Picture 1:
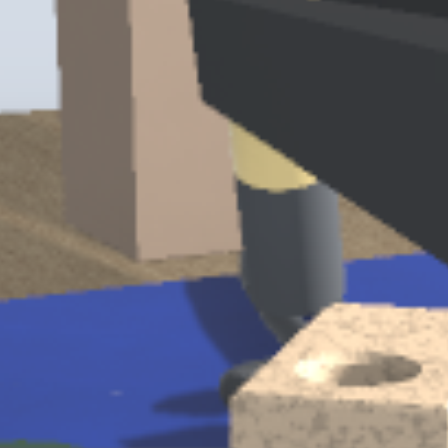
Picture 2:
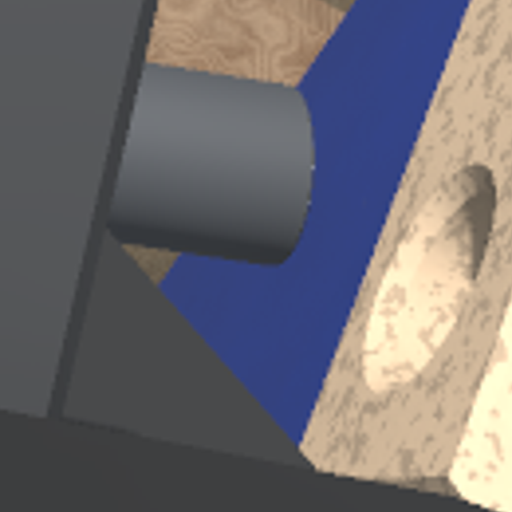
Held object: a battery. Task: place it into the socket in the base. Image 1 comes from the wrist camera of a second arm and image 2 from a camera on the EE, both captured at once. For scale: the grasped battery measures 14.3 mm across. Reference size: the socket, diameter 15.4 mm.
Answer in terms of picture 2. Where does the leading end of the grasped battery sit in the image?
(284, 175)
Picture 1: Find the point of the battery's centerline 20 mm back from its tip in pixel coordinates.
(285, 173)
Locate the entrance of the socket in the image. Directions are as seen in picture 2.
(427, 276)
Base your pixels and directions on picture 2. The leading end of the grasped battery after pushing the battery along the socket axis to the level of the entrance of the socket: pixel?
(393, 235)
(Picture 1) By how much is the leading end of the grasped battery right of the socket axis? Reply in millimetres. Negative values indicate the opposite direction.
-9.0
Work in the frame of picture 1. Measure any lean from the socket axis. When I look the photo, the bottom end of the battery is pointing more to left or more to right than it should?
right
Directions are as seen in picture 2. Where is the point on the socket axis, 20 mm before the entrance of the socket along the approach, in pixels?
(185, 143)
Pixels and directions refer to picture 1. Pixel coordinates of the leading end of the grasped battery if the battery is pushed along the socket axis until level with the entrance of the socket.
(297, 354)
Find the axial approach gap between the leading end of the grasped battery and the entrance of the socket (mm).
9.7 mm
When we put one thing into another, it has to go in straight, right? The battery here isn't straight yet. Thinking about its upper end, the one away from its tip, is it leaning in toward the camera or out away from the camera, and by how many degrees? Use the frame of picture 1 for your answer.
In toward the camera, 20 degrees.
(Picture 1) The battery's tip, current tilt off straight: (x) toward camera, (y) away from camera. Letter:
y
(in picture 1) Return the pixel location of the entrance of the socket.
(359, 368)
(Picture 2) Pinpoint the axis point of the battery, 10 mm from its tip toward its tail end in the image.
(163, 156)
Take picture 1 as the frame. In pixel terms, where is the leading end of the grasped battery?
(296, 291)
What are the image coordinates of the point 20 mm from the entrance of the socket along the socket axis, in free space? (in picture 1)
(359, 232)
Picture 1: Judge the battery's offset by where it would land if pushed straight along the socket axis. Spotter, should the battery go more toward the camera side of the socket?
Yes
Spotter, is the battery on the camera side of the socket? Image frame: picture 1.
No
